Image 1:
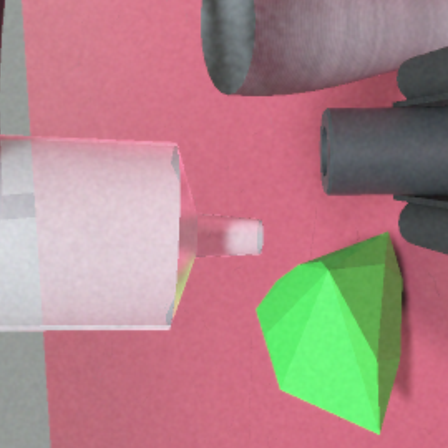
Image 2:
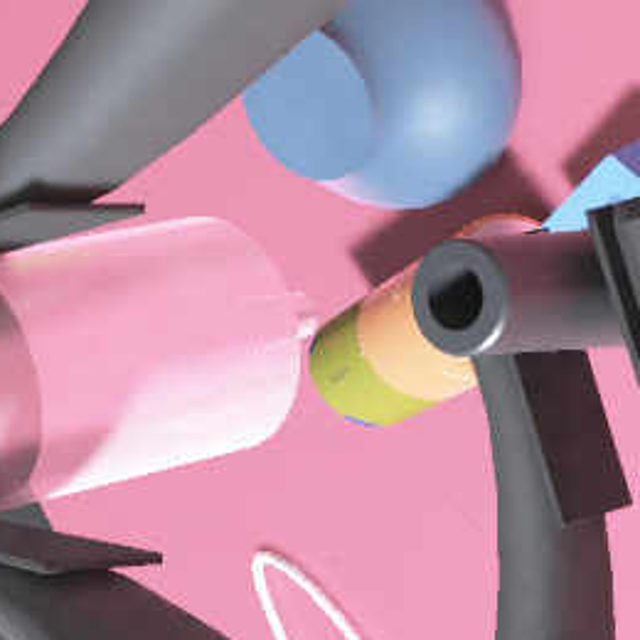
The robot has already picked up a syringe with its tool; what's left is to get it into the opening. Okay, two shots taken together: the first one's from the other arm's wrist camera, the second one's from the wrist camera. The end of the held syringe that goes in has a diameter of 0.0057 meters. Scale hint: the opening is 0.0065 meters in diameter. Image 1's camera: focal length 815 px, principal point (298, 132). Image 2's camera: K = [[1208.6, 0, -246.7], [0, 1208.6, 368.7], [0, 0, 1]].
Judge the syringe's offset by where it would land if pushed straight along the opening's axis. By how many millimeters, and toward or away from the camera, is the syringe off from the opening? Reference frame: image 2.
11.0 mm away from the camera.
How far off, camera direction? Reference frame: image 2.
11.0 mm too far from the camera.
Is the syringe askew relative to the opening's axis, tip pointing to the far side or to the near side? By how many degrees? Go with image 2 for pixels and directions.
4 degrees to the far side
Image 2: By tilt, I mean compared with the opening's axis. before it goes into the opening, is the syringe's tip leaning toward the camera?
no
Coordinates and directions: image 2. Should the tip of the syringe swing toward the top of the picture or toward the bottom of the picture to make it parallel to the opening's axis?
Down
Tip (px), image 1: (259, 236)
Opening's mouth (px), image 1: (324, 151)
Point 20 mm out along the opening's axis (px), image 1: (168, 152)
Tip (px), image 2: (300, 314)
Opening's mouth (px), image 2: (454, 297)
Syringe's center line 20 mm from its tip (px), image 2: (138, 349)
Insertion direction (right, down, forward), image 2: [0.96, -0.07, 0.26]
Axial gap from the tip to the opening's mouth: 0.84 cm
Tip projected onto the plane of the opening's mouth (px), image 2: (368, 309)
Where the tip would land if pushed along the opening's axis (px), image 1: (324, 235)
